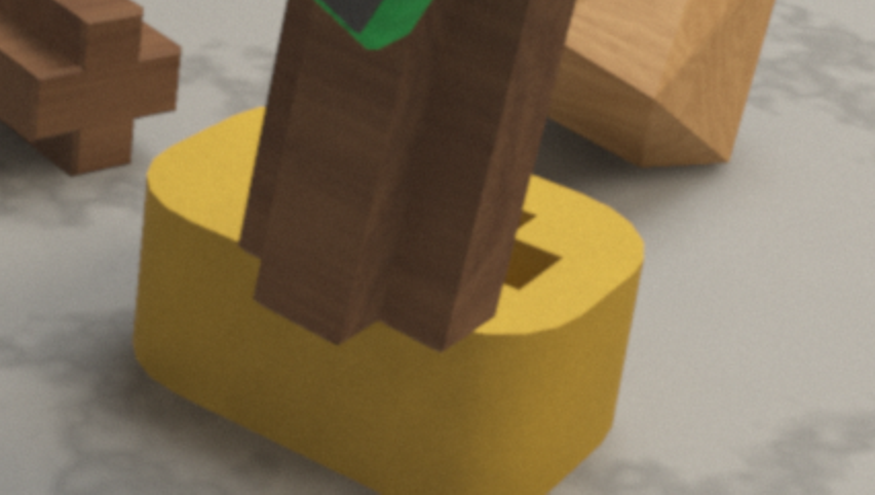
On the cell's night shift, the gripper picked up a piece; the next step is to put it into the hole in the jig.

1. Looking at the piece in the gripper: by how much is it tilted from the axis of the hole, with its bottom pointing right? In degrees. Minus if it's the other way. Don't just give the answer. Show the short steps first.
Bottom at (363, 286)
20 mm back along its center line: (411, 78)
If it were straight, that would be at (391, 75)
The difference has a component of 19.6 px right
At about 12.13 px/mm, that's 19.6 / 12.13 = 1.6 mm
Its top leans asin(1.6 / 20) = 5° that way, so its bottom points left
Answer: -5
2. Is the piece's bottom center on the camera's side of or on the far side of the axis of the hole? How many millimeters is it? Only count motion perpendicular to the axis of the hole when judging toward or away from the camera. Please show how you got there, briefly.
Bottom at (363, 286), hole at (446, 235)
Gap along the axis ≈ 8.1 mm
Pushed straight in, it lands at (353, 367)
Its miss has a component of 144.1 px towards the camera
Scale that way ≈ 5.24 px/mm
Offset = 144.1 / 5.24 = 27.5 mm
Answer: camera's side, 27.5 mm
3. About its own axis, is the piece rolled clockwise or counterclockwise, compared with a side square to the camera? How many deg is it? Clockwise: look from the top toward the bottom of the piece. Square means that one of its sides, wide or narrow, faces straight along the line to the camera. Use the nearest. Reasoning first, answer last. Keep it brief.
Across its bottom, its midline runs from (270, 239) to (462, 337)
Square to the camera, that would run from (250, 259) to (477, 313)
So it's rolled about 27° clockwise
Answer: clockwise, 27°
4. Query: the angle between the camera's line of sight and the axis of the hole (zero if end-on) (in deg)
63°
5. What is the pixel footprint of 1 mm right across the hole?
10.1
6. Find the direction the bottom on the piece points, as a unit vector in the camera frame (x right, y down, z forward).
[-0.18, 0.91, 0.37]
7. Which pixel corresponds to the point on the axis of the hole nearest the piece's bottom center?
(457, 162)
